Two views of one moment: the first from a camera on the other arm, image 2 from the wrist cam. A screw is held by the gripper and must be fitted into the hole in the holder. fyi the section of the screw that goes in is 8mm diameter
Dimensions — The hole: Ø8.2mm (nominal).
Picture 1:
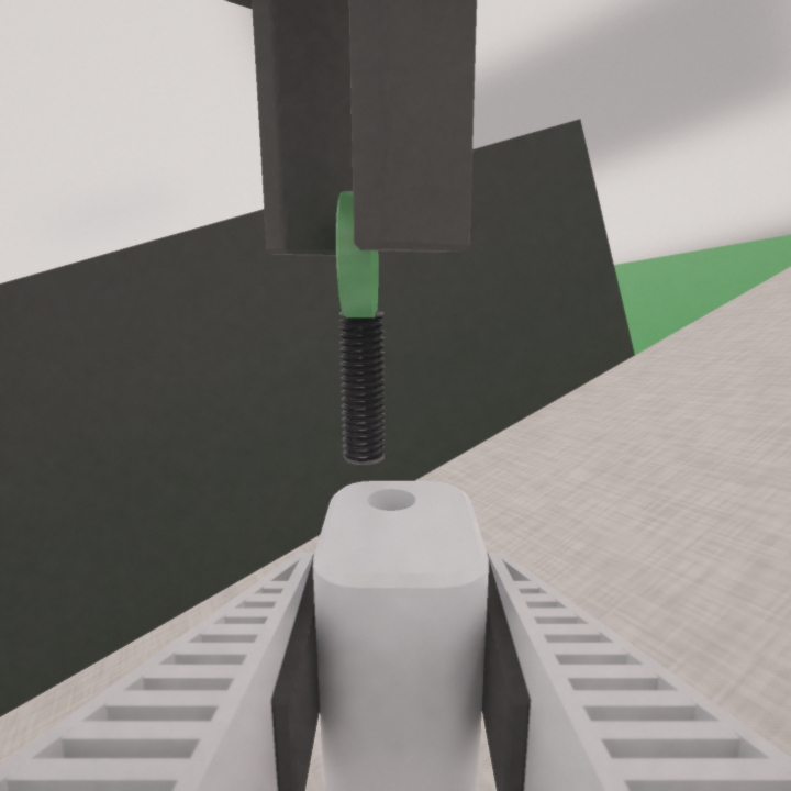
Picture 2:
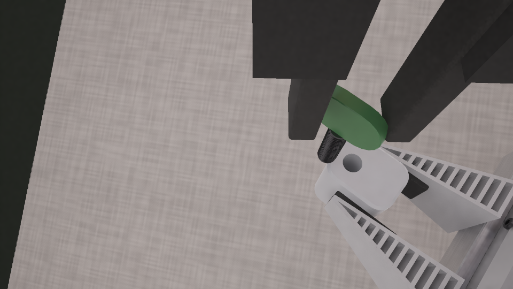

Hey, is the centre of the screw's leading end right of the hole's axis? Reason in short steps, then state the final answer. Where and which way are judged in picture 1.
Tip at [364, 457], hole at [391, 499]
Gap along the axis ≈ 3.5 mm
Pushed straight in, it lands at [364, 475]
Its miss has a component of 26.8 px left
Scale that way ≈ 5.65 px/mm
Offset = 26.8 / 5.65 = 4.7 mm
=> No
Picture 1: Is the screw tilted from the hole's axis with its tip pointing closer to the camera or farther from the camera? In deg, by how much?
0°
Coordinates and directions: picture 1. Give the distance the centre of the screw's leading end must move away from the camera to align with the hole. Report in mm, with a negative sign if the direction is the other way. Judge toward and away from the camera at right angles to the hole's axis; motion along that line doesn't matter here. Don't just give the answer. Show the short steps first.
Picture 1: tip at [364, 457], hole at [391, 499]
Picture 2: tip at [326, 154], hole at [352, 162]
Let g be the gap along the axis, d the offset away from picture 1's camera, and s the offset to the right in picture 1
s ≈ -4.7 mm
In picture 1 it looks 7.7 mm out along the axis: 0.9 g + 0.43 d + 0.01 s = 7.7
In picture 2 it looks -10.2 mm across the axis (right is positive): -1.0 d - 0.05 s = -10.2
Solving: g = 3.6 mm, d = 10.4 mm
=> -10.4
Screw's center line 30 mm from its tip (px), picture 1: [361, 292]
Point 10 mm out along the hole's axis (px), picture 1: [391, 442]
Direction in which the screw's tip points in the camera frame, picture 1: [0.00, 0.97, 0.23]
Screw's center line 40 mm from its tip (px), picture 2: [349, 111]
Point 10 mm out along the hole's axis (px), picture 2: [358, 154]
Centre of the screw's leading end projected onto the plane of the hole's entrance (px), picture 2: [325, 157]
